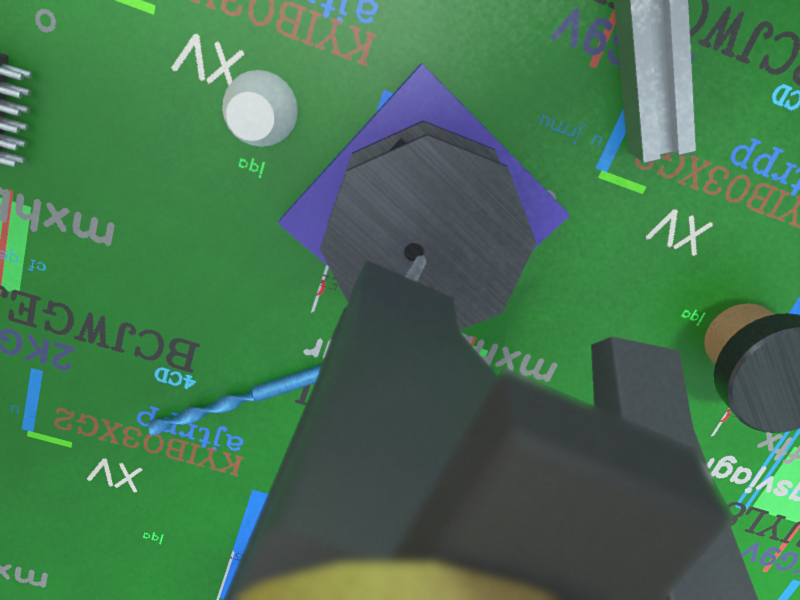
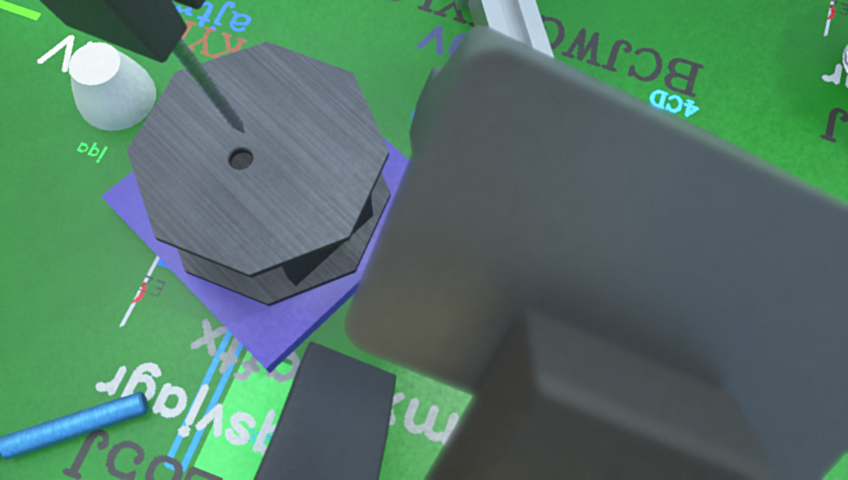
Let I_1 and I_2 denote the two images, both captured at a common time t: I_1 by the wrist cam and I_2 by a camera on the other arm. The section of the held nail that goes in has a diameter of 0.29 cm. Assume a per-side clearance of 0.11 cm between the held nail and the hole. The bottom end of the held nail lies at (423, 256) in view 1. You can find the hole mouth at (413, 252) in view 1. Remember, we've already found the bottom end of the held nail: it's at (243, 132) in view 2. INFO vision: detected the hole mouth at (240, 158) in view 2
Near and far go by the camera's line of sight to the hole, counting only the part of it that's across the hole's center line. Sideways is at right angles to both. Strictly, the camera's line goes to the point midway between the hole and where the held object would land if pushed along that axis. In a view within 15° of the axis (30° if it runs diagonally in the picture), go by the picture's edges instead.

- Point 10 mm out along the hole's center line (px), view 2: (230, 136)

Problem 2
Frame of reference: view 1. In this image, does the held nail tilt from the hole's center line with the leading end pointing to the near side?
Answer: No
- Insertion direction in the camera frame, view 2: [-0.03, 0.35, 0.93]

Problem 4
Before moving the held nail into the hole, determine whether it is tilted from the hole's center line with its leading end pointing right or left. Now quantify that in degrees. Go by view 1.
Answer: Right, 11°

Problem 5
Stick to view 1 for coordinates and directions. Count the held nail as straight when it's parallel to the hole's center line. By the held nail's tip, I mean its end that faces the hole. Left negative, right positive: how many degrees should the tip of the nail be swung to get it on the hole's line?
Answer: -11°
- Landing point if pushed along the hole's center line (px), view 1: (422, 246)
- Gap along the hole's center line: 8 mm
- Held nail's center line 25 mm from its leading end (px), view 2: (190, 63)
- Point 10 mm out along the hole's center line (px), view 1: (415, 265)
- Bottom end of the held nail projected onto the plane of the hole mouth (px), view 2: (251, 150)
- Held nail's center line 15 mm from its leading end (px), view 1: (413, 274)

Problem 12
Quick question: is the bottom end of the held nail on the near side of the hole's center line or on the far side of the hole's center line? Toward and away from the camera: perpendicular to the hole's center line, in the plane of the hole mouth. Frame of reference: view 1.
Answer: Near side

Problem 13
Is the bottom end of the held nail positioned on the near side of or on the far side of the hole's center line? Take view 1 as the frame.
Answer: Near side

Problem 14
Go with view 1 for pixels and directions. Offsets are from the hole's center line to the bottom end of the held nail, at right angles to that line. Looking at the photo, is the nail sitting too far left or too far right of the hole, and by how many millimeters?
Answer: Too far right, 2 mm

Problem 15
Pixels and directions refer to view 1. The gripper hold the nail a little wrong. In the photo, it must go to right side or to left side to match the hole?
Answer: Left side

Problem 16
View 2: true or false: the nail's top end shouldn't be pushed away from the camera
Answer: true

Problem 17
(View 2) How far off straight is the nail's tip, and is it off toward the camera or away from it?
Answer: 7°, toward the camera

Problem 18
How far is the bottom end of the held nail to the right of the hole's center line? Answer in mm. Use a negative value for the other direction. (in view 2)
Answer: +3

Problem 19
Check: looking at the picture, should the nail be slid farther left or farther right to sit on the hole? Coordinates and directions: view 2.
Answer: Farther left
